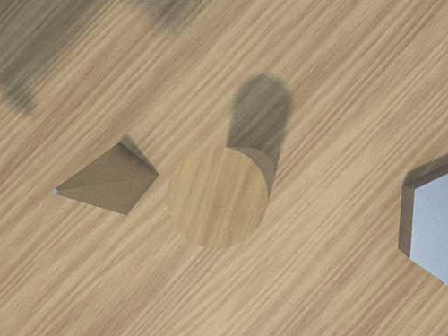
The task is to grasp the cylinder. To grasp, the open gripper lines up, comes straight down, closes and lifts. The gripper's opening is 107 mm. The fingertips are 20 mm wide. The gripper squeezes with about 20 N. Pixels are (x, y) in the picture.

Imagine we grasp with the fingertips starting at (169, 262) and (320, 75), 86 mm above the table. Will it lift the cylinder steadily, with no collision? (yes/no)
yes
